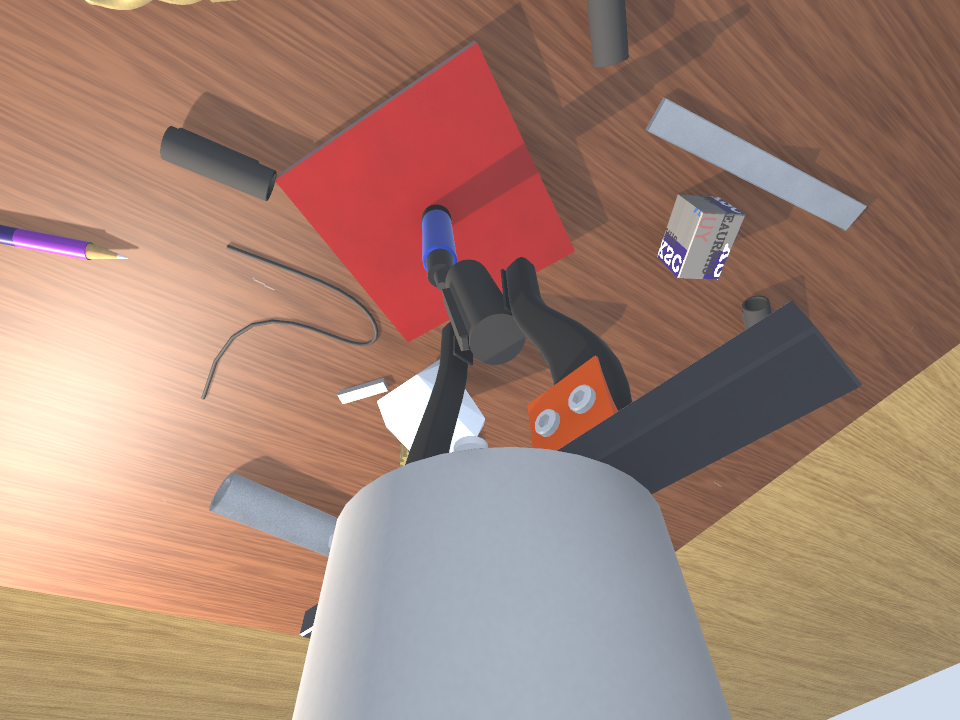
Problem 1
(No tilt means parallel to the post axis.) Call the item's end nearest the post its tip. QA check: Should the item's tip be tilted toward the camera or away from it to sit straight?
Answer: The tip should be tilted 6° toward the camera.

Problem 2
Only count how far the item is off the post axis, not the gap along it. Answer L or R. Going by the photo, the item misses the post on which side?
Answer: R

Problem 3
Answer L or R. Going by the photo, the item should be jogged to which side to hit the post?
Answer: L

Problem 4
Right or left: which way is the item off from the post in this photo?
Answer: It's off to the right.

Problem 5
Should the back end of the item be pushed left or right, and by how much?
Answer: Left, 6°

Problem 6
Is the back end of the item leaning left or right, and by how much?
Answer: Right, 6°

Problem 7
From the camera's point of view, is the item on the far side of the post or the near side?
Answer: The near side

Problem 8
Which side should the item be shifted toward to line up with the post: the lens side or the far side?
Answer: the far side

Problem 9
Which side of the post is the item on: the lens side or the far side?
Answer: the lens side
